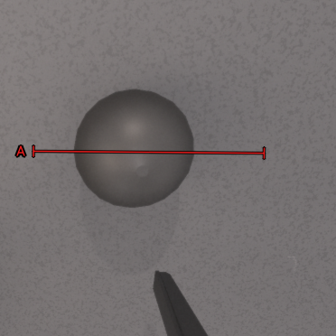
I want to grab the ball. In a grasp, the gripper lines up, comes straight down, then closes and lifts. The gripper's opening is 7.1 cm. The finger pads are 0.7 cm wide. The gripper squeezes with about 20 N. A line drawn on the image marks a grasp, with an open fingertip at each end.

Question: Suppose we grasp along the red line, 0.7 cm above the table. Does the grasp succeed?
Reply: Yes.
